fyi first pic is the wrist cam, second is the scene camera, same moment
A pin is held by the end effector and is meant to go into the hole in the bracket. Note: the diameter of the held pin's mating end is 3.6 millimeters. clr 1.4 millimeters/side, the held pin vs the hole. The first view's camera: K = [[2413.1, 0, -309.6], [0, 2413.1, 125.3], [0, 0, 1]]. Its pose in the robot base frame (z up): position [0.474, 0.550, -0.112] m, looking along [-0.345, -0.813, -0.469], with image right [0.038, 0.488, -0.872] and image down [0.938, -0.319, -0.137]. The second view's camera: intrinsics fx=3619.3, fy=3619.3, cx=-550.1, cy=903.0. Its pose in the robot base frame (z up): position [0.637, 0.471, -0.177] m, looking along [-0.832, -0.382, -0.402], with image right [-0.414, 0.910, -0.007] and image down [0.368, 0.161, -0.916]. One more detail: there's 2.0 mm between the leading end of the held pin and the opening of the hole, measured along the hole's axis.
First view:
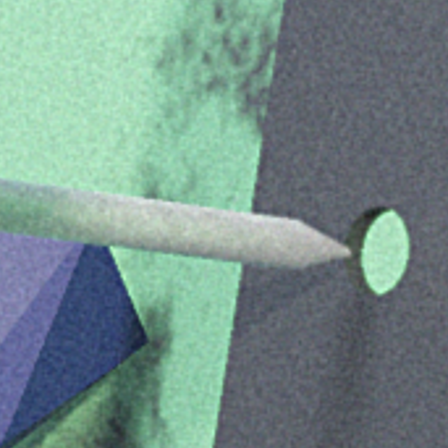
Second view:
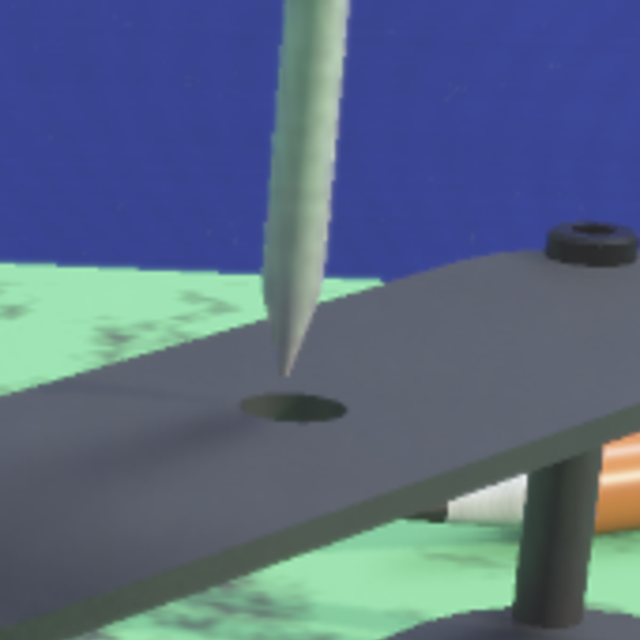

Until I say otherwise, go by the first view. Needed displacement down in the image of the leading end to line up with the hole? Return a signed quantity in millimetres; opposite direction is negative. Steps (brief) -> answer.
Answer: Leading end at (348, 253), hole at (375, 250)
Gap along the axis ≈ 2.0 mm
Pushed straight in, it lands at (368, 256)
Its miss has a component of 6.3 px down in the image
Scale that way ≈ 13.85 px/mm
Offset = 6.3 / 13.85 = 0.5 mm
=> -0.5
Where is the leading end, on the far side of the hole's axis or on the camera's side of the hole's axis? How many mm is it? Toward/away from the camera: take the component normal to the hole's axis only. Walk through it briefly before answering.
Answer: The first view: leading end at (348, 253), hole at (375, 250)
The second view: leading end at (283, 375), hole at (293, 407)
Let g be the gap along the axis, d the offset away from the first view's camera, and s the offset downward in the first view
s ≈ 0.5 mm
In the first view it looks 1.8 mm out along the axis: 0.72 g + 0.7 d = 1.8
In the second view it looks -0.7 mm across the axis (right is positive): -0.83 d - 0.55 s = -0.7
Solving: g = 2.0 mm, d = 0.5 mm
=> far side, 0.5 mm
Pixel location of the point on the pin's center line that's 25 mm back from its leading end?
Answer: (71, 214)
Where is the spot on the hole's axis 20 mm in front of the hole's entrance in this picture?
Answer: (158, 217)
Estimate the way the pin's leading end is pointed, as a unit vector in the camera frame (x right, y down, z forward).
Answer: [0.87, 0.13, 0.48]
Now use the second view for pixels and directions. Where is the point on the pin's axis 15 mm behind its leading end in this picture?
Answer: (305, 124)
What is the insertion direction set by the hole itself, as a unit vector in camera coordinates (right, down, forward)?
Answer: [0.01, 0.92, 0.40]
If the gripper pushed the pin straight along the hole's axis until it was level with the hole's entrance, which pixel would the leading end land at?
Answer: (280, 407)
